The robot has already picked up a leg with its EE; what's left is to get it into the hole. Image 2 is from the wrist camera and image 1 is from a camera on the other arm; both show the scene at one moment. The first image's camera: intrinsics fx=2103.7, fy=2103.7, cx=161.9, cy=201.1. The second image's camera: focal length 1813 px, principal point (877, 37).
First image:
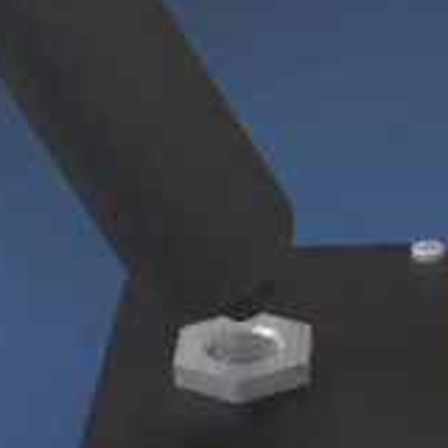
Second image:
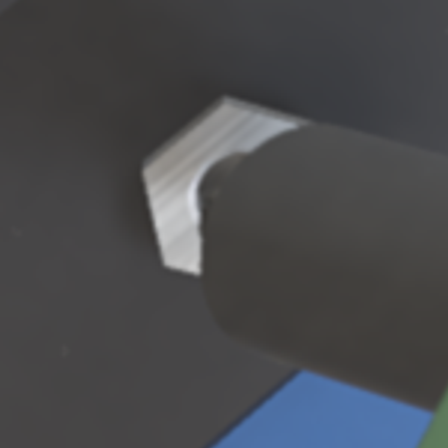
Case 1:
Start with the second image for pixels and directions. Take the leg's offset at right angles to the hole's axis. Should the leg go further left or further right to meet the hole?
right

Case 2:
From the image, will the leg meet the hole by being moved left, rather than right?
No

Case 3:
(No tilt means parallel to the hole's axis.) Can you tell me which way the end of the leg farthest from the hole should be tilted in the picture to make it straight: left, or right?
Left
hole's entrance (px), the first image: (243, 344)
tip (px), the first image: (247, 298)
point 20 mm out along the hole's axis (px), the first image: (233, 206)
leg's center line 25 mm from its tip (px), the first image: (173, 182)
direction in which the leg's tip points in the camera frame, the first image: [0.40, 0.61, 0.69]
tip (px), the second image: (231, 218)
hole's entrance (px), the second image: (245, 198)
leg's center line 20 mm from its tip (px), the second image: (357, 257)
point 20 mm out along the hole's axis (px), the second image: (256, 261)
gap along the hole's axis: 0.0061 m
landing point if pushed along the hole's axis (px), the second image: (229, 200)
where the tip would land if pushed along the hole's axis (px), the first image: (250, 339)
